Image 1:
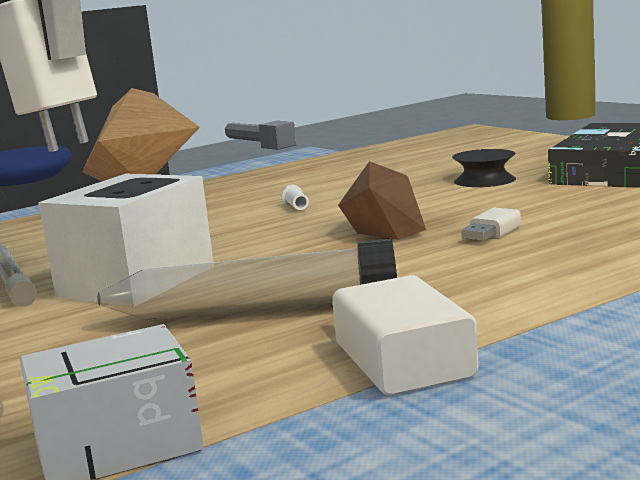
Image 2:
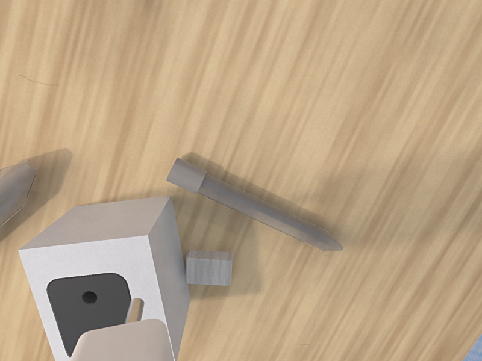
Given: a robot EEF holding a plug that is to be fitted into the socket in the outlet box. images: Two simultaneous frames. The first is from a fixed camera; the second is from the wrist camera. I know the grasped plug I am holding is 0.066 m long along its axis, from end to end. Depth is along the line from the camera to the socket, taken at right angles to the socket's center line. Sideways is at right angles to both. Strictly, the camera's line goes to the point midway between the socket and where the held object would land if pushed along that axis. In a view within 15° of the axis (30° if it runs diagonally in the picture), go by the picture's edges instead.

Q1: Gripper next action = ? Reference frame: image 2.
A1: Tilt the plug's rear end 7° left and 5° away from the camera, pivoting on its tip. Move the plug 16.1 mm left and 22.2 mm away from the camera. Then push it straight in.
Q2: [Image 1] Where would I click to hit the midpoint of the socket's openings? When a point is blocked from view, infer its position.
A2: (132, 187)
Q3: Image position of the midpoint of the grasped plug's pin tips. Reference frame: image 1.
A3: (69, 146)
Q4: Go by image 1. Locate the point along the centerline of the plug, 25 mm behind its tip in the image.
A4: (54, 92)
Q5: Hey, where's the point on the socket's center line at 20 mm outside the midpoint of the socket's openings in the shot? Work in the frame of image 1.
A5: (125, 143)
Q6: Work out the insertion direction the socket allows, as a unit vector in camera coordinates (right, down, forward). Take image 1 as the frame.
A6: [0.09, 0.96, 0.27]
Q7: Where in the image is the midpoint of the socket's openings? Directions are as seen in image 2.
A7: (95, 319)
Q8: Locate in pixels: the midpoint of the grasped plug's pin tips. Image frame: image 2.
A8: (143, 328)
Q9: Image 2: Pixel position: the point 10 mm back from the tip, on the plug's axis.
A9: (139, 351)
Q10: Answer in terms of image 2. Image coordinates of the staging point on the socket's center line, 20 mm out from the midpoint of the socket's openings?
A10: (71, 359)
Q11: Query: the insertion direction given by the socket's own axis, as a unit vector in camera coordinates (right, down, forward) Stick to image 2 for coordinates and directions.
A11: [0.00, -0.28, 0.96]
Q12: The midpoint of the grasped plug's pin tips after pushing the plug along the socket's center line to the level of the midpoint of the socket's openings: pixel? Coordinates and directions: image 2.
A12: (157, 291)
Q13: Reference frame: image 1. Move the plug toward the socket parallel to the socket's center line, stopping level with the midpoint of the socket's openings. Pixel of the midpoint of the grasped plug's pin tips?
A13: (76, 190)
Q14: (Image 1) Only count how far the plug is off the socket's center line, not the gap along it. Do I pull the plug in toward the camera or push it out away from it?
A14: Pull it in toward the camera, 11.6 mm.
